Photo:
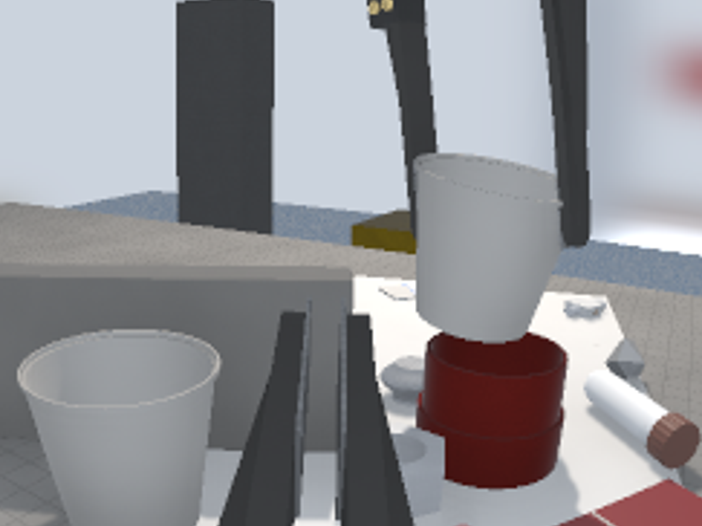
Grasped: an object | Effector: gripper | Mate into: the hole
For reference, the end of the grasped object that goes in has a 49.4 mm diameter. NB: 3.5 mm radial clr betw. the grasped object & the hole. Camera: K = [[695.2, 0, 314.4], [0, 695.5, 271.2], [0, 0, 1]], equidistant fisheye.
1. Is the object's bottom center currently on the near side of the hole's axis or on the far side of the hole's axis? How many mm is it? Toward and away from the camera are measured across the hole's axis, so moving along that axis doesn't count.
Unclear from this view: somewhere between 3.0 mm to the far side and 18.0 mm to the far side. I'd look again from closer, or from another side.
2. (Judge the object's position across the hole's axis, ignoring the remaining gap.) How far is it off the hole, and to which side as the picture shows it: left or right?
12.0 mm to the left
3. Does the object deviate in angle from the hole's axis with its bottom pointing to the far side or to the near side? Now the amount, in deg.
Far side, 5°
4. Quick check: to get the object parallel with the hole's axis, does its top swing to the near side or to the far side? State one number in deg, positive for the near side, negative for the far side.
-5
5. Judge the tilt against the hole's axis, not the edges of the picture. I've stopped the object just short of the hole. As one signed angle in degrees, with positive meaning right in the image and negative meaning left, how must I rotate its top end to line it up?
-7°
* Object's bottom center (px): (472,315)
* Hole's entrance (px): (497,349)
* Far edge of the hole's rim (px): (498,327)
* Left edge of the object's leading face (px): (415,303)
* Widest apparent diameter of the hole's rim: 133 px
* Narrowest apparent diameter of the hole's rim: 47 px
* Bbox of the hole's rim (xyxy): [431, 327, 563, 375]
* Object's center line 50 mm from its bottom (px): (495,202)
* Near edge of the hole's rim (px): (496,375)
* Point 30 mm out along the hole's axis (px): (503,280)
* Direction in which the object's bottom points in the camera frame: [-0.11, 0.92, 0.37]
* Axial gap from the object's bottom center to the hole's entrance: 11.3 mm
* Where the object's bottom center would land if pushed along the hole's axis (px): (470,340)
